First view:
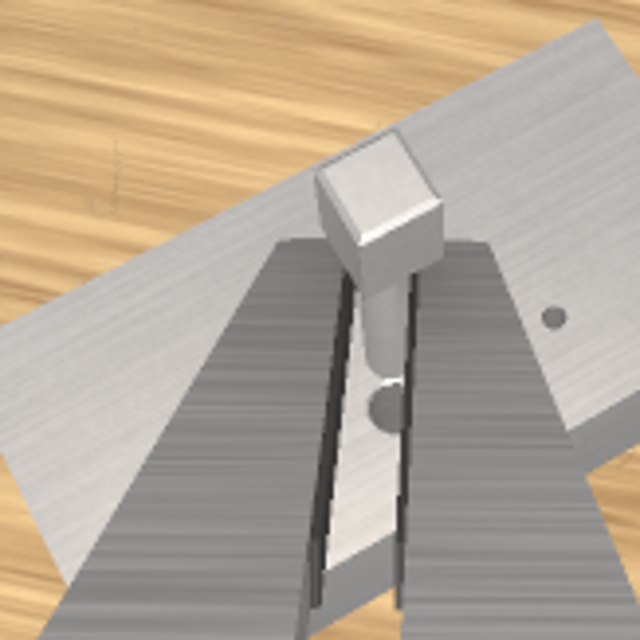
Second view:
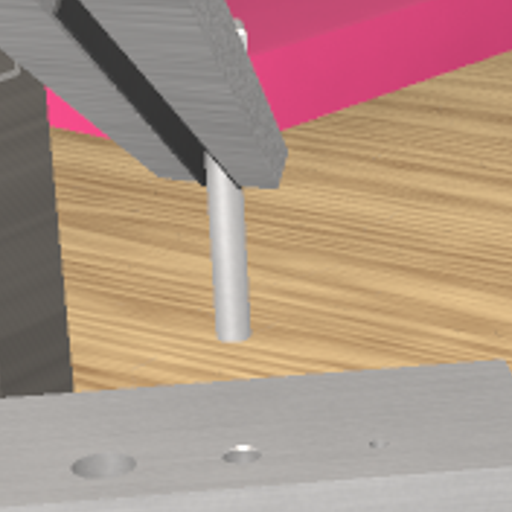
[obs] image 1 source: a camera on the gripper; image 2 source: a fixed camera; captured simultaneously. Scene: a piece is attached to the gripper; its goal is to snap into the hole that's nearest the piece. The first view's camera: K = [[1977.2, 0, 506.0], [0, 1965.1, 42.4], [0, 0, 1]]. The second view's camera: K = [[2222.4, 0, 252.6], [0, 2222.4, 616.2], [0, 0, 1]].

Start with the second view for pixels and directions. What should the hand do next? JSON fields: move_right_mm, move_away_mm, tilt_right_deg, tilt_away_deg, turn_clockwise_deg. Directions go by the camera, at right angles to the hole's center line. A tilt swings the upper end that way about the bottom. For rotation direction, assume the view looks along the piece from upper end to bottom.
{"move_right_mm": 0.1, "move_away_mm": 0.1, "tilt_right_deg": 0, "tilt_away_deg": 0, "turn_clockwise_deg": 0}
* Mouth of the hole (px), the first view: [394, 406]
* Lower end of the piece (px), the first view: [390, 354]
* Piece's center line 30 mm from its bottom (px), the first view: [380, 222]
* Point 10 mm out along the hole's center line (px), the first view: [392, 373]
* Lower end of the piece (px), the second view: [233, 336]
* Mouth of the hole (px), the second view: [241, 454]
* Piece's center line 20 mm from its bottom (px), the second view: [224, 174]
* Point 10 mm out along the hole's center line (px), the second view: [237, 379]
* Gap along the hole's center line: 15.7 mm
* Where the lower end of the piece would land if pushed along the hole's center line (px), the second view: [240, 455]
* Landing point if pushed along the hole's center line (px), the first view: [393, 408]
